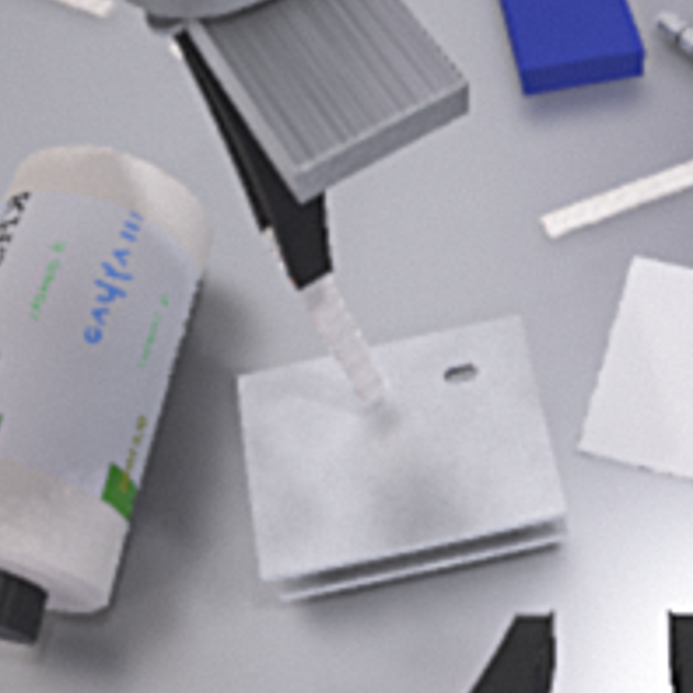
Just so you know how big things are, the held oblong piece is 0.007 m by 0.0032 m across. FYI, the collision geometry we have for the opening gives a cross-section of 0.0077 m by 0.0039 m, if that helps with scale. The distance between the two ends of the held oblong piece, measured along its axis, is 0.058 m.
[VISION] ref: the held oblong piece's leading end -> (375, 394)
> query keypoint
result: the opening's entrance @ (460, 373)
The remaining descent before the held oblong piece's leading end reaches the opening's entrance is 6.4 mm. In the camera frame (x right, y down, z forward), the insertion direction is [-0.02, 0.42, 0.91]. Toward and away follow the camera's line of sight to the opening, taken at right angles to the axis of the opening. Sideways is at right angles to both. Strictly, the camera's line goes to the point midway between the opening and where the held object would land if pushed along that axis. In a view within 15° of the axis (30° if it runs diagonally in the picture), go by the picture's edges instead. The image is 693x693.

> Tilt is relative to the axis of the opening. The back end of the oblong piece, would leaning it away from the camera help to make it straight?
No
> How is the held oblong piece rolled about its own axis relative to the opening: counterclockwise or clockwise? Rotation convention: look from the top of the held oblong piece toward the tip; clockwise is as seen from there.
counterclockwise
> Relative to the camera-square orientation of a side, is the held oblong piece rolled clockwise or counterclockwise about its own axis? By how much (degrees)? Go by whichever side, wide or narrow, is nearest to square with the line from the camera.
Hard to tell from this view: probably between 22° clockwise and 8° counterclockwise. I'd look again from closer, or from another side.
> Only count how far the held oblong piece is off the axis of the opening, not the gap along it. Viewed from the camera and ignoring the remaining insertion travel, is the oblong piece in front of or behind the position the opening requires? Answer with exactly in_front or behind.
in_front
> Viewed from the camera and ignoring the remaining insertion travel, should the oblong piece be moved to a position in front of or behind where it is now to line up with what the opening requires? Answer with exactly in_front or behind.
behind
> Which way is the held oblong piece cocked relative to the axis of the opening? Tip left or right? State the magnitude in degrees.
right, 6°
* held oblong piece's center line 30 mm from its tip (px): (330, 315)
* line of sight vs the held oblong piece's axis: 37°
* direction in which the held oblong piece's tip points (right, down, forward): [0.12, 0.50, 0.86]
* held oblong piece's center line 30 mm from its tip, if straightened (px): (349, 327)
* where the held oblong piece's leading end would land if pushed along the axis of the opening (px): (380, 406)
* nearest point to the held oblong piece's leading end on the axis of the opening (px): (457, 360)
